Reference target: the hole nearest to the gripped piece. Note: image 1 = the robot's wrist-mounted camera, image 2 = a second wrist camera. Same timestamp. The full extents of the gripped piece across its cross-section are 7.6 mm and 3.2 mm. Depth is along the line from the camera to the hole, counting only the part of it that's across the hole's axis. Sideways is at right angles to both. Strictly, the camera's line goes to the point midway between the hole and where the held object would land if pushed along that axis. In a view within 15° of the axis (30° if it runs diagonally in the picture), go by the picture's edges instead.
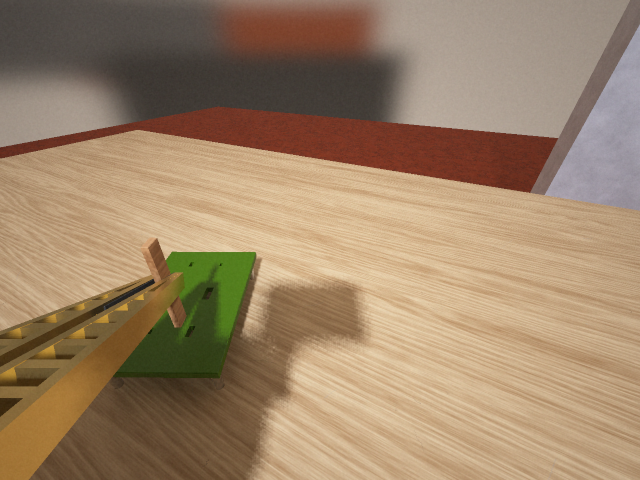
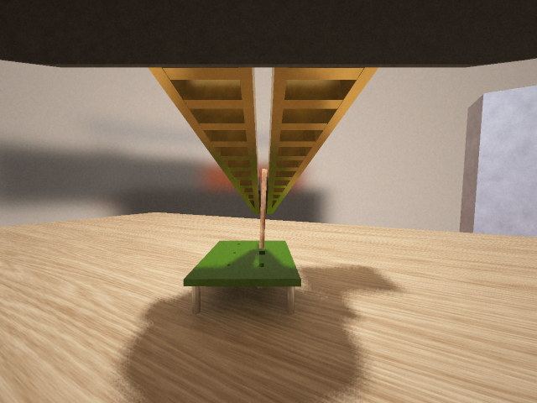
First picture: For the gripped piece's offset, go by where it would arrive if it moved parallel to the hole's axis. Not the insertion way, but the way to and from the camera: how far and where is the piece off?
3.1 mm too close to the camera
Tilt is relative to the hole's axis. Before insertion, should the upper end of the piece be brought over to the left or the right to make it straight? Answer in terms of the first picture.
left
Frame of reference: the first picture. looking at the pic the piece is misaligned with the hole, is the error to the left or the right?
to the left
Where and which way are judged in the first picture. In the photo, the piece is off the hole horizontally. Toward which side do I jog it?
The right side
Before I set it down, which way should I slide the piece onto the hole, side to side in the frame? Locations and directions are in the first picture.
Right
